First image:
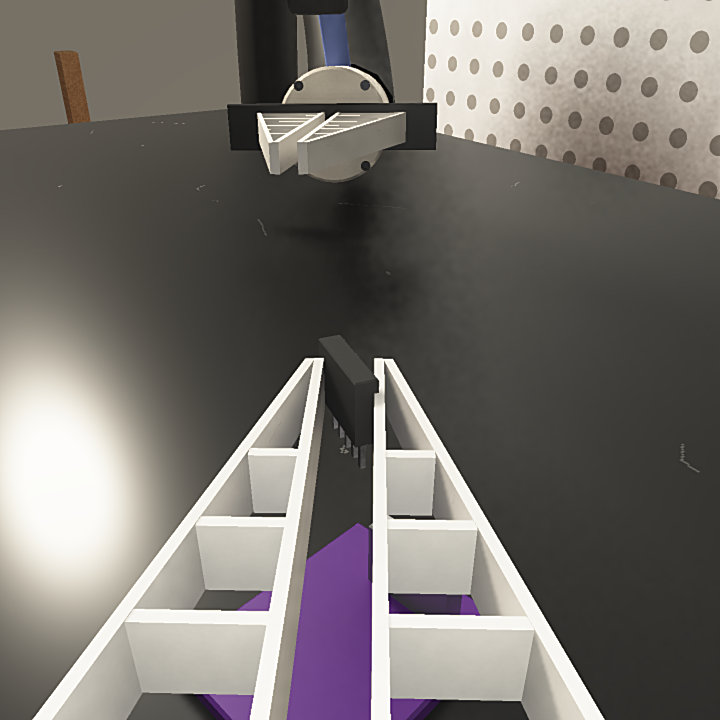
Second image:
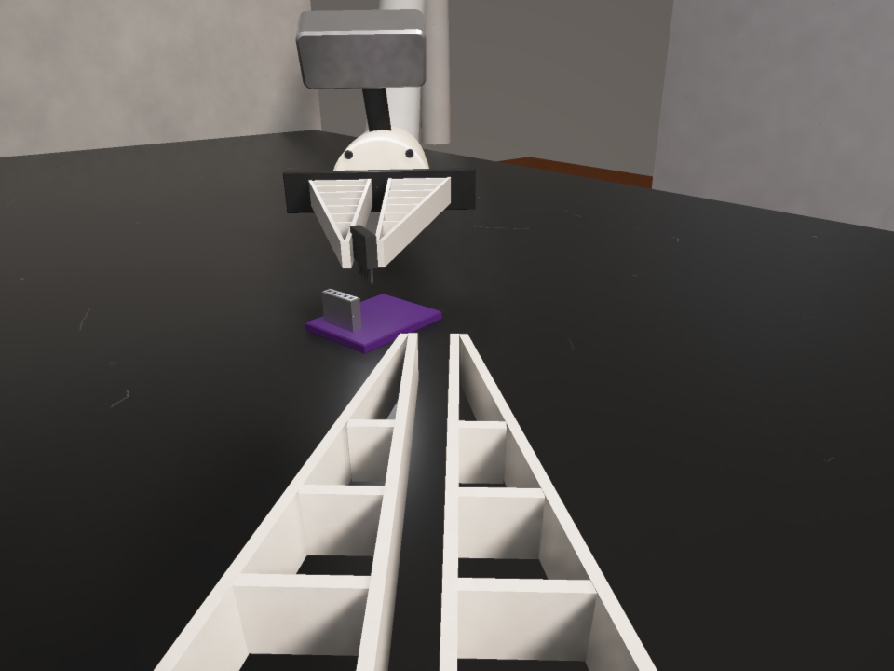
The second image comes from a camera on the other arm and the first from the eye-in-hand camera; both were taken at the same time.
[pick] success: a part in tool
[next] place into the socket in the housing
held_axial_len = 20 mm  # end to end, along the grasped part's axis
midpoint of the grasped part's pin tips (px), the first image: (348, 445)
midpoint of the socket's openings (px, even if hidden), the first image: (415, 543)
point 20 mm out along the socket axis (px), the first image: (419, 455)
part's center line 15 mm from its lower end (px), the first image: (347, 379)
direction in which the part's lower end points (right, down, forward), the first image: [0.00, 0.87, 0.48]
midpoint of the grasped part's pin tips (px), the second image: (365, 278)
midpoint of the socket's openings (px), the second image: (340, 294)
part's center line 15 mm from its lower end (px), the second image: (363, 241)
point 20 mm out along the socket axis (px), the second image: (336, 249)
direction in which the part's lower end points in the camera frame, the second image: [0.02, 0.91, 0.41]
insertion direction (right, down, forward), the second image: [0.02, 0.91, 0.41]
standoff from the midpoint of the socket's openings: 11.7 mm
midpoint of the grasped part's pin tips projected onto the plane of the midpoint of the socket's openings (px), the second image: (367, 305)
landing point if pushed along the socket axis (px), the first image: (348, 492)

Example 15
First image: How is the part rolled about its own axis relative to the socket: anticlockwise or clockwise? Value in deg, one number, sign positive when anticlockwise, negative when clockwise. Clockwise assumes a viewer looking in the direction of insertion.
-24

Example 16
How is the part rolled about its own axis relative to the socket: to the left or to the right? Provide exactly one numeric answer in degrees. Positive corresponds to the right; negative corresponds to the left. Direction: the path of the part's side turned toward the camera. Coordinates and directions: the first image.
-24

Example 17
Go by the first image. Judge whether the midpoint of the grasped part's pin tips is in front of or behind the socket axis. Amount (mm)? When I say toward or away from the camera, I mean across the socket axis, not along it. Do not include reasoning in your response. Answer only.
behind, 13.6 mm

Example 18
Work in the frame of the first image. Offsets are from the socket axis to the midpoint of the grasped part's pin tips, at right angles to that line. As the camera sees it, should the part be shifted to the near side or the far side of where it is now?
the near side

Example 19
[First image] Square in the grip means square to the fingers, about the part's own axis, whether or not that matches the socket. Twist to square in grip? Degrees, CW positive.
+24°

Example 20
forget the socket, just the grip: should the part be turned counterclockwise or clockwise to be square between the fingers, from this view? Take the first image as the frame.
clockwise

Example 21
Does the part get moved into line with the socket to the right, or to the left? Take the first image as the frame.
right

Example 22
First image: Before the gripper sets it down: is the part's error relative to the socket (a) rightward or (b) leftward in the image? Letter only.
b
